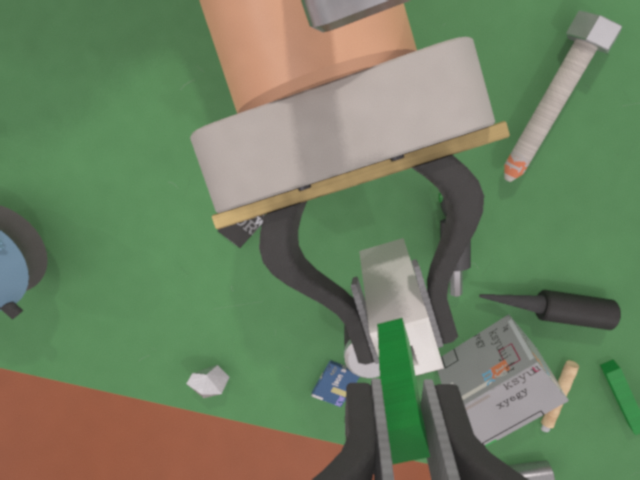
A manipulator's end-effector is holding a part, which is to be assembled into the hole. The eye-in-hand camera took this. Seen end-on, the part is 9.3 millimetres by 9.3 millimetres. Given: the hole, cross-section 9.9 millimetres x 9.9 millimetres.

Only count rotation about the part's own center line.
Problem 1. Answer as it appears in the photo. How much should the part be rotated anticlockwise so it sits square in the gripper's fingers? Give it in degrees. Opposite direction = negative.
-19
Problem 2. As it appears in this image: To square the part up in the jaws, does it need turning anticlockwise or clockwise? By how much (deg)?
Clockwise, 19 deg
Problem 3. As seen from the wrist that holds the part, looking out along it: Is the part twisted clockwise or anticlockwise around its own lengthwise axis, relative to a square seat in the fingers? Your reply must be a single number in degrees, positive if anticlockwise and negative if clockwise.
19
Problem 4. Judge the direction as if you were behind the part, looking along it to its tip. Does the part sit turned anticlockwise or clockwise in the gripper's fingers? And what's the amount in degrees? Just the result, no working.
Anticlockwise, 19 deg
